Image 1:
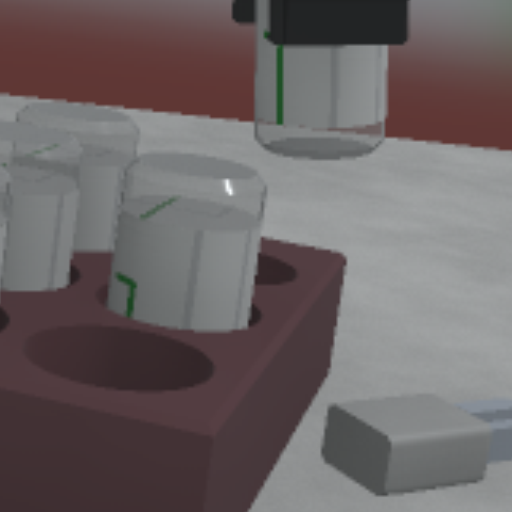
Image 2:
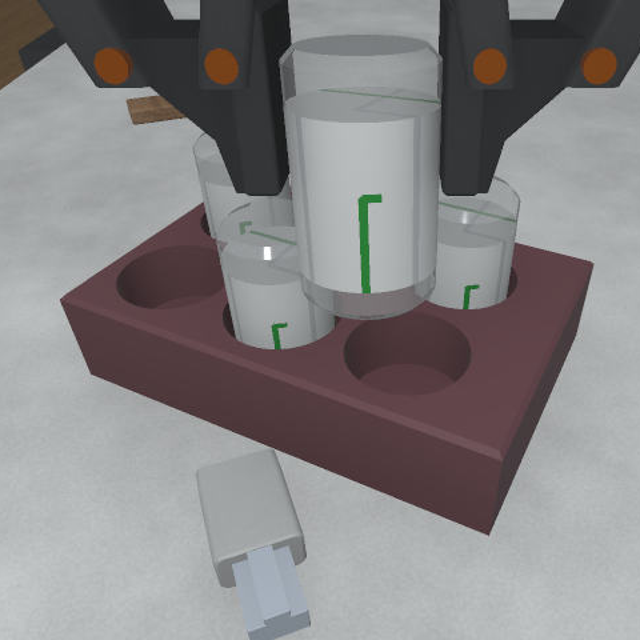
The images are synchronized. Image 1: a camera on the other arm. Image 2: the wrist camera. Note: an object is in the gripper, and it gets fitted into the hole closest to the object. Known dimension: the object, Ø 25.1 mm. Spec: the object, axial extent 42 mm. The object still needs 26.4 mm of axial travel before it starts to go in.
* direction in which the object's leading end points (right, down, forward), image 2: [0.00, 0.83, 0.56]
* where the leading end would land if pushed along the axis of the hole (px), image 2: x=371, y=391
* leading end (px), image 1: x=319, y=147
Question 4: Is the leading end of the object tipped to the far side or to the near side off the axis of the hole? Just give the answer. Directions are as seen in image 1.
far side
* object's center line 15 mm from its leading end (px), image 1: x=320, y=70
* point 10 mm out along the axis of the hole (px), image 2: x=408, y=316
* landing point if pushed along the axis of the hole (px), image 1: x=299, y=280
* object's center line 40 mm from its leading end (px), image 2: x=361, y=61
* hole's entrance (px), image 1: x=224, y=263
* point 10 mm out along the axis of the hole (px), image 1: x=231, y=214
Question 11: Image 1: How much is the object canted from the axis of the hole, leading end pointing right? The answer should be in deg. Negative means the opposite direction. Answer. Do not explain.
+7.2
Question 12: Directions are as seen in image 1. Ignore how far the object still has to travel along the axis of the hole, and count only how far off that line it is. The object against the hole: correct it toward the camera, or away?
away
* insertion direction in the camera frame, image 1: [-0.14, 0.98, 0.15]
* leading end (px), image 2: x=369, y=291
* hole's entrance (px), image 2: x=407, y=350
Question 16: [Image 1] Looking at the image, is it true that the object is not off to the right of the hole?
No
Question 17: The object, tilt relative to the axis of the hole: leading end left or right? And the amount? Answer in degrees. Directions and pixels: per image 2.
right, 0.7 degrees
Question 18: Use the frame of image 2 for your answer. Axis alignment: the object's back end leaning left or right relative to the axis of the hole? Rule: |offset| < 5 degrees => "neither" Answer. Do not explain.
neither
